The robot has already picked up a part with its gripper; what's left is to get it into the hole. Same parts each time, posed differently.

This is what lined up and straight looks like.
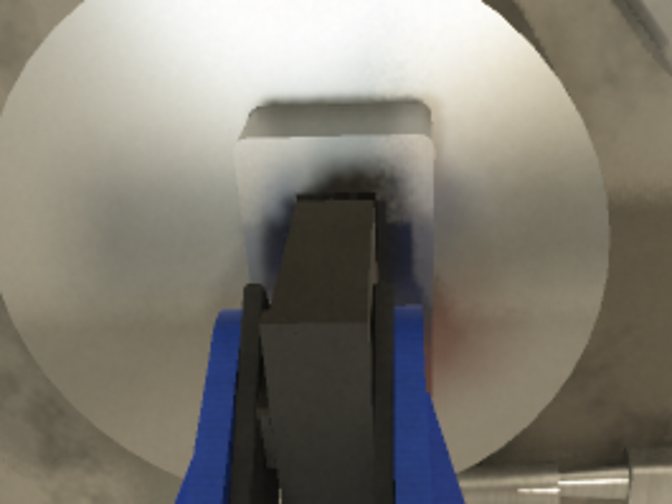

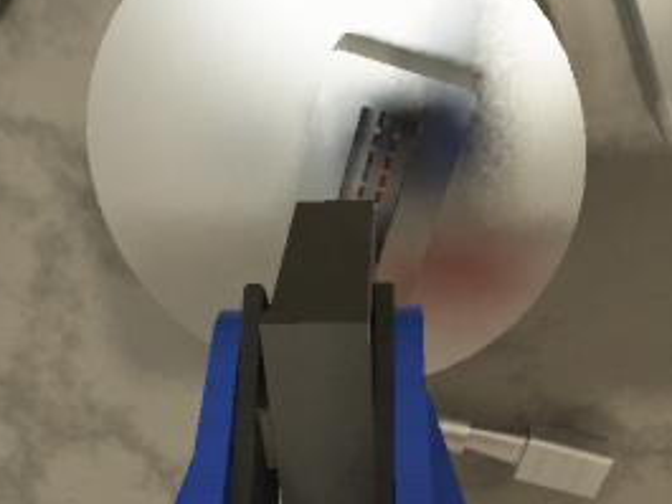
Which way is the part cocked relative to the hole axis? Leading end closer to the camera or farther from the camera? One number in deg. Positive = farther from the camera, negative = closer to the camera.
0
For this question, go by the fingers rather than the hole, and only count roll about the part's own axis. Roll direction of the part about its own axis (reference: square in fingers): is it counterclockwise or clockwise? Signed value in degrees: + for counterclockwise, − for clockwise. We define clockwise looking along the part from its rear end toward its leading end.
0
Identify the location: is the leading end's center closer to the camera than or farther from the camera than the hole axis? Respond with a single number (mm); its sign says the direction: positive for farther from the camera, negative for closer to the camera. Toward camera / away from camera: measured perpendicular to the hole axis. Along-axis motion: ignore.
-0.2
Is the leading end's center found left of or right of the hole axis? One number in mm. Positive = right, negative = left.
0.0
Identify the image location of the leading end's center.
[340, 292]

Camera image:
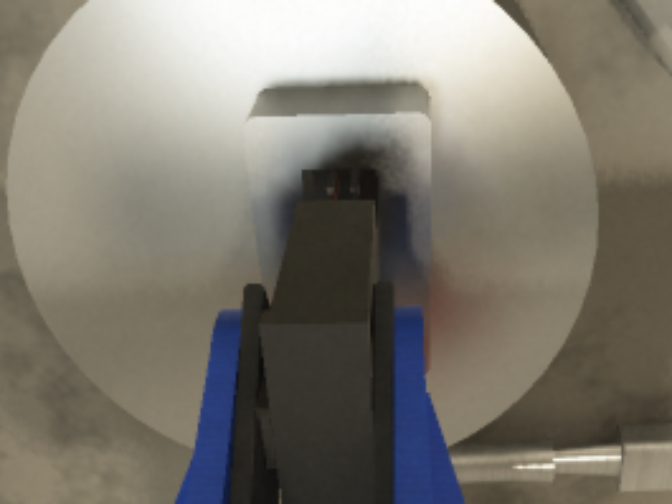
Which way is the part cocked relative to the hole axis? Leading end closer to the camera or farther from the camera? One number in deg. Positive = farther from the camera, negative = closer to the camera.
0
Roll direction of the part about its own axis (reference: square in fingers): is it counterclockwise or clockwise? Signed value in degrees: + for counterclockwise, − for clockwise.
0
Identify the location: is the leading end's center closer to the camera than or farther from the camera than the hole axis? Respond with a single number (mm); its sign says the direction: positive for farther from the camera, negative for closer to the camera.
0.0
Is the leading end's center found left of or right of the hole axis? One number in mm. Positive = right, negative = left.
0.2
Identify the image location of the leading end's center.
[341, 292]

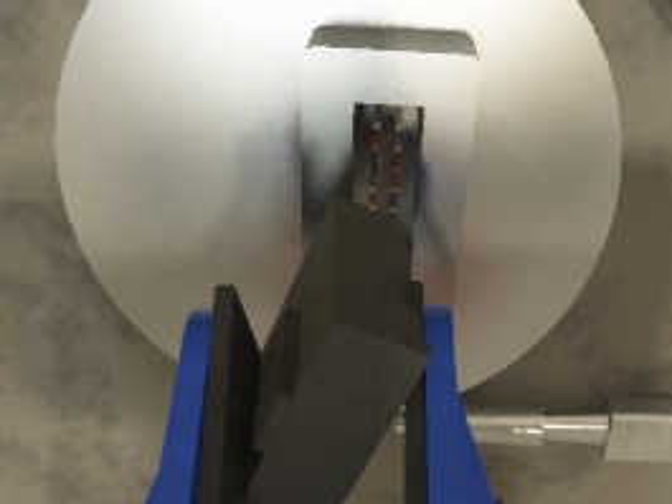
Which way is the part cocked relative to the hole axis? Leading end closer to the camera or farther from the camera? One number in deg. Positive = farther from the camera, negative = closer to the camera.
-1
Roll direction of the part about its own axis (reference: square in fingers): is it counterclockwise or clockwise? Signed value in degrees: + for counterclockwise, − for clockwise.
-27
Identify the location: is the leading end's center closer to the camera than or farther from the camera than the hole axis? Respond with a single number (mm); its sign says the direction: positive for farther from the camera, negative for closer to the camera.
4.3
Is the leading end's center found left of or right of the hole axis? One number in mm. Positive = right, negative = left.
-5.1
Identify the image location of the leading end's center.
[328, 290]

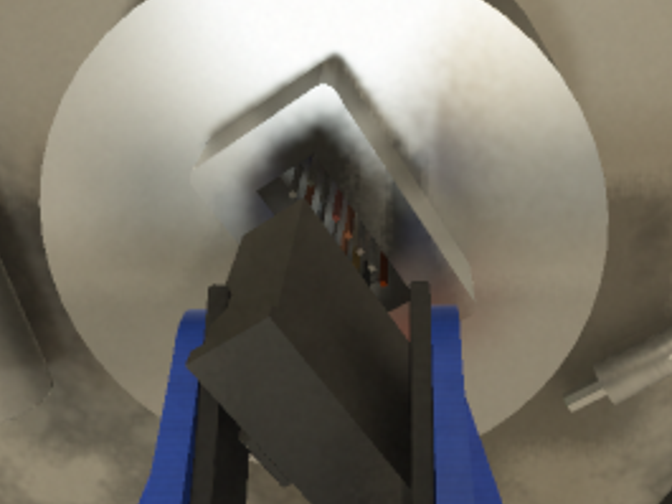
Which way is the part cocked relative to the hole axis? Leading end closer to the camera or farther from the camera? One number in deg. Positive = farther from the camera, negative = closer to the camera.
0
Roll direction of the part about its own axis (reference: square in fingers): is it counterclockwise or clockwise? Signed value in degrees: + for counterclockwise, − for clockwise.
31
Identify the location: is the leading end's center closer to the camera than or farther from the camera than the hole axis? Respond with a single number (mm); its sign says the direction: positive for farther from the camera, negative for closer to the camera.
0.0
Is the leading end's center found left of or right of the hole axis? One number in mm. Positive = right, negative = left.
0.0
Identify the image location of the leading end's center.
[332, 293]

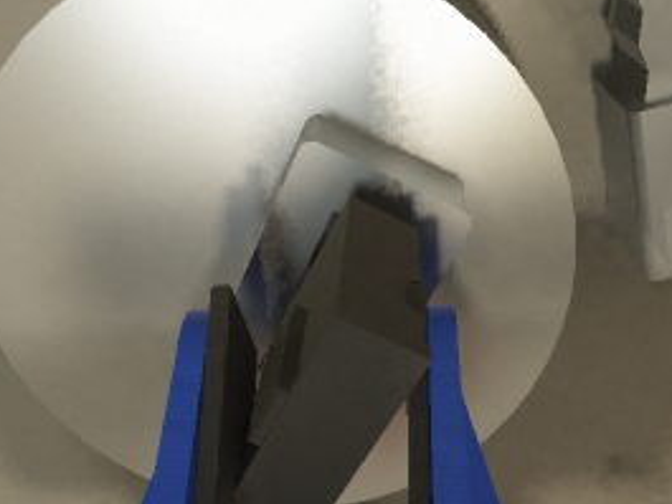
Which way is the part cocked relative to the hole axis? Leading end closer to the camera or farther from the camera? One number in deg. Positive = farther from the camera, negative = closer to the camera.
-3
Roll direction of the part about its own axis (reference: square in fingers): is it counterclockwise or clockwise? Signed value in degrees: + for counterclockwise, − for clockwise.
-29
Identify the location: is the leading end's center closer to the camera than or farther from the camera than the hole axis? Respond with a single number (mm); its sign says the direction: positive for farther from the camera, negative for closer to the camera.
-3.3
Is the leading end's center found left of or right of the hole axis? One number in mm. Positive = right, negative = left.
1.0
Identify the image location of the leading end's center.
[338, 292]

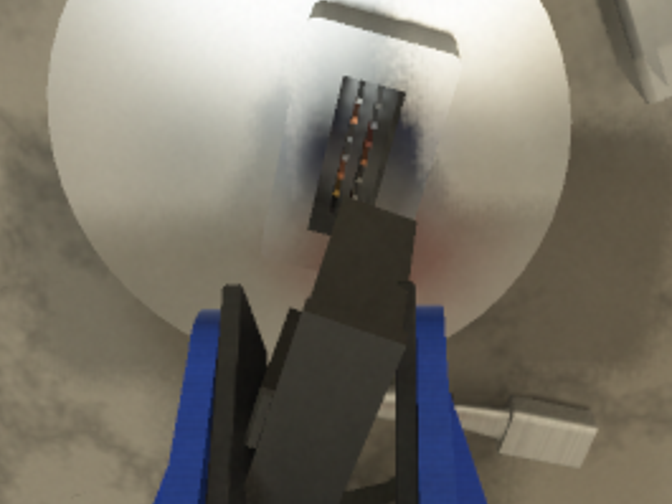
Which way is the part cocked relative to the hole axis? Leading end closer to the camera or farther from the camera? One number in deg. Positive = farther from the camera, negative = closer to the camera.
1
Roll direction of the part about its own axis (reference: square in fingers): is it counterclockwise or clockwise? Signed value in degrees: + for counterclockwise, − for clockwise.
-20
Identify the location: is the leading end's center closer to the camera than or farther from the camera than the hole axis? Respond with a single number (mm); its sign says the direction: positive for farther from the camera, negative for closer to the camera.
3.6
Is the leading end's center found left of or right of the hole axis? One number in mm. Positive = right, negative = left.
1.0
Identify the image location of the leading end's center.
[349, 294]

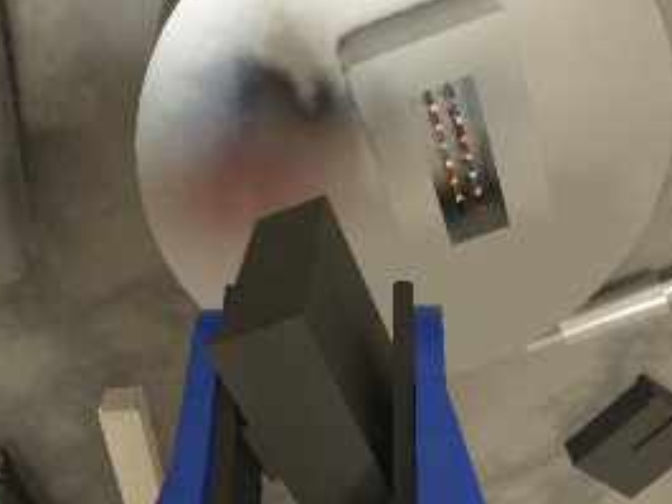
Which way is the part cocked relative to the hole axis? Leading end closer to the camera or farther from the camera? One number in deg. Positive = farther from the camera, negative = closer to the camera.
7
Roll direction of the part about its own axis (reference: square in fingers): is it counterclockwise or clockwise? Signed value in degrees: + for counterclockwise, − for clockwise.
20
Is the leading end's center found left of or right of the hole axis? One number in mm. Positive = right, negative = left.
-17.9
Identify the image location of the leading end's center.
[332, 292]
